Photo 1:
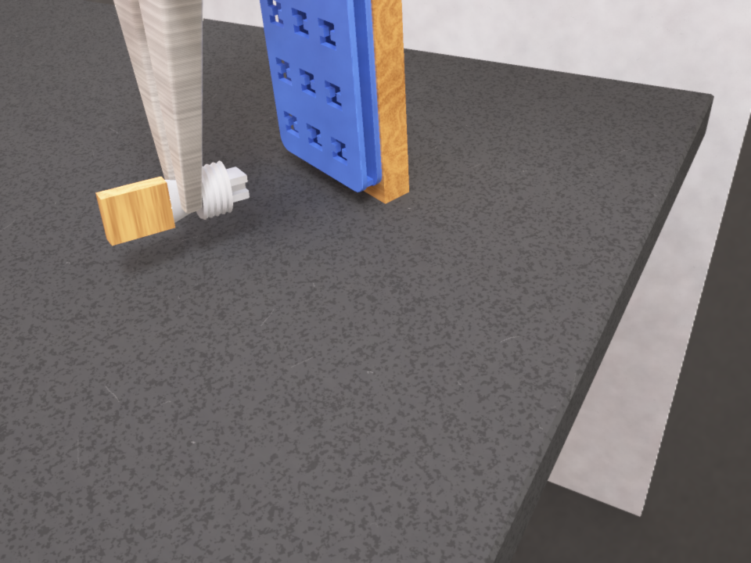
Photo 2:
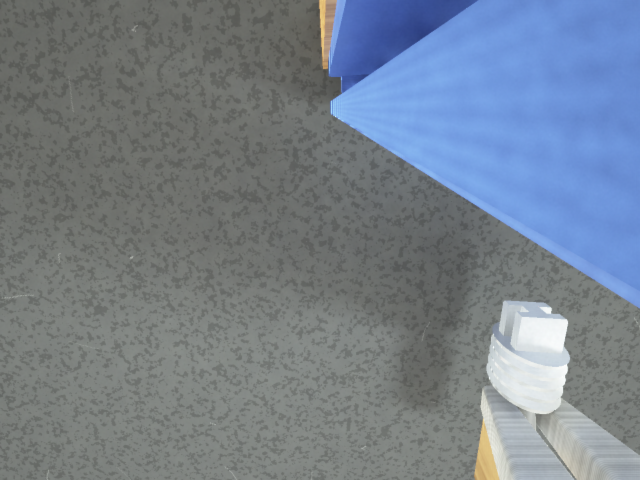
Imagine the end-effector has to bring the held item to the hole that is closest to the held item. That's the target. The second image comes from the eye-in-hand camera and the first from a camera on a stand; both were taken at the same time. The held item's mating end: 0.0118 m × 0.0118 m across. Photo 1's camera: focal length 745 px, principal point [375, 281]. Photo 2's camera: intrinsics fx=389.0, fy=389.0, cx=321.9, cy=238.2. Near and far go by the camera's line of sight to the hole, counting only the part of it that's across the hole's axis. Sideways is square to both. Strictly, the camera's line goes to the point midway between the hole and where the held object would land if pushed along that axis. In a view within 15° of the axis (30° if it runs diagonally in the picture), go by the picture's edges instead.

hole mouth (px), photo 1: [339, 151]
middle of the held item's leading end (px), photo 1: [243, 182]
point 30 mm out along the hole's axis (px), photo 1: [290, 172]
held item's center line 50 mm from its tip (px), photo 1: [140, 209]
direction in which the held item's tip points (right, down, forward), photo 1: [0.83, -0.31, 0.46]
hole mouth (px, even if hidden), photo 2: [575, 100]
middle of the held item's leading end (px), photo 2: [534, 309]
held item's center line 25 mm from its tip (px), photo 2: [519, 390]
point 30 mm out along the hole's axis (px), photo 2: [558, 223]
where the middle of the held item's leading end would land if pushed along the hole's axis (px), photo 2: [561, 101]
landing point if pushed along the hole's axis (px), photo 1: [332, 143]
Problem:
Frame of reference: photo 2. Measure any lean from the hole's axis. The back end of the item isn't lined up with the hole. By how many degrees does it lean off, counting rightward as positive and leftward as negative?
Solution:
-2°
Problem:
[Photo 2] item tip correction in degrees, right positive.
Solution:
-2
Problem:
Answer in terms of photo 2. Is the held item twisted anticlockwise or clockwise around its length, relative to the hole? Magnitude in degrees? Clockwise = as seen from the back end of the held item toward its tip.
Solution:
anticlockwise, 3°
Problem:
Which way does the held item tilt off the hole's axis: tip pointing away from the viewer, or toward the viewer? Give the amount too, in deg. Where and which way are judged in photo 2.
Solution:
away, 8°
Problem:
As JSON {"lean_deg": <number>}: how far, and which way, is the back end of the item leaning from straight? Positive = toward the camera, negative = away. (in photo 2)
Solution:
{"lean_deg": 8}
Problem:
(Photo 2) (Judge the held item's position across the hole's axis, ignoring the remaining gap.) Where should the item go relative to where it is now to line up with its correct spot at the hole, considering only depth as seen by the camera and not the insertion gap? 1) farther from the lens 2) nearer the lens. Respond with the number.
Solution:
1
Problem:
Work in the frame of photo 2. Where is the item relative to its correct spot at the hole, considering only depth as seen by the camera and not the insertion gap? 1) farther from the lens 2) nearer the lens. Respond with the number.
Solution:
2
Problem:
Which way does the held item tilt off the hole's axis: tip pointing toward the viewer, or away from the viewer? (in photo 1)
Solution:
toward
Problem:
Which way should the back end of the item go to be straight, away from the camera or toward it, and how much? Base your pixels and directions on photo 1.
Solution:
Toward the camera, 2 degrees.
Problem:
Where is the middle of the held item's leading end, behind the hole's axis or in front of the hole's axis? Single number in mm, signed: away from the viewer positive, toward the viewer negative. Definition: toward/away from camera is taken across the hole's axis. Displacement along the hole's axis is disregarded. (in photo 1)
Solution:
+2.7
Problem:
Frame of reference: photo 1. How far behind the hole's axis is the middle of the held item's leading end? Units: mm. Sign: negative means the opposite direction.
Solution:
+2.7
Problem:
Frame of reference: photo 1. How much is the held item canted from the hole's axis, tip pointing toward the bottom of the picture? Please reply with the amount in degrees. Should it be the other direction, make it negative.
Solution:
+8
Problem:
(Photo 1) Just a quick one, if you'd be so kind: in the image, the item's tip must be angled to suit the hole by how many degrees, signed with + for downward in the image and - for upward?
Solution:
-8°
